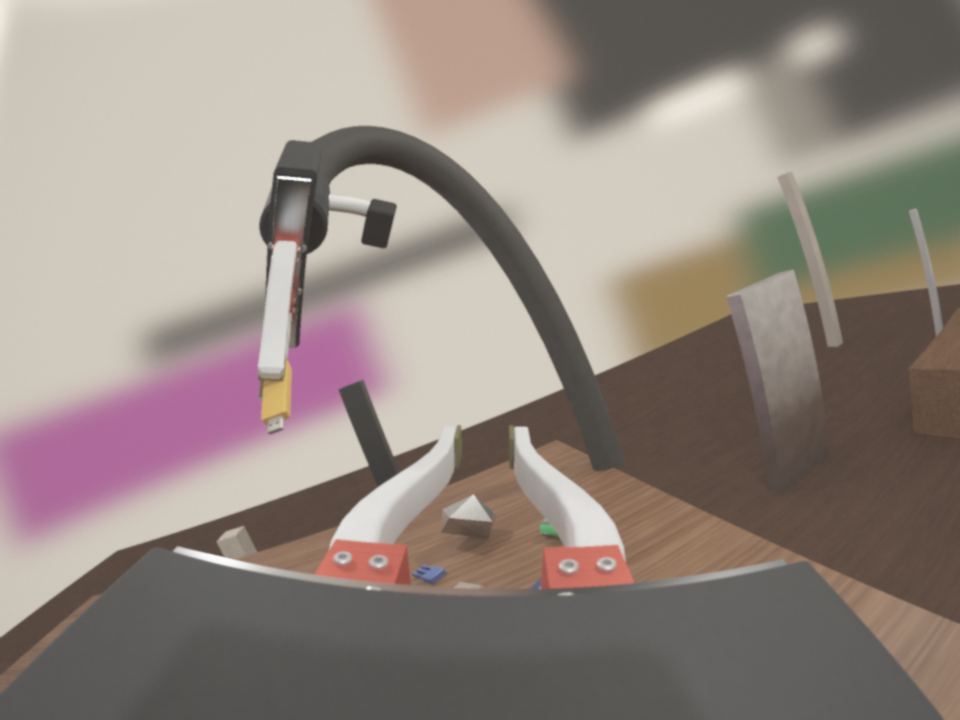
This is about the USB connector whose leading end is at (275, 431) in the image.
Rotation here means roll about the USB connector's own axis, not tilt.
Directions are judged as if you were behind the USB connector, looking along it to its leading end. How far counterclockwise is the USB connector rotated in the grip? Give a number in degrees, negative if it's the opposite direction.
-31

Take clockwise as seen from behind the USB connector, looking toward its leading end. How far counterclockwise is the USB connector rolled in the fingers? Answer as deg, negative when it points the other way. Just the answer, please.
-31

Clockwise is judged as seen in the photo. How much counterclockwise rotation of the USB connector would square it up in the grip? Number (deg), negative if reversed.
-31
